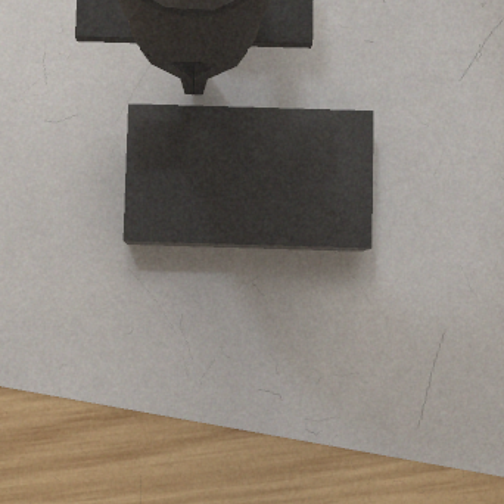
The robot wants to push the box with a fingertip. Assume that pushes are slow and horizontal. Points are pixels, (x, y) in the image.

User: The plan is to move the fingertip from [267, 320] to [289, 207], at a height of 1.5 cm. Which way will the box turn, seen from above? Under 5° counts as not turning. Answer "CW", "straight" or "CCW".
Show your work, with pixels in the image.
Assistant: In the image, it goes mostly up.
The center of mass is at [247, 179].
The push's line passes right of the center of mass.
Pushing up, right of the center of mass, turns it counterclockwise.
Answer: CCW
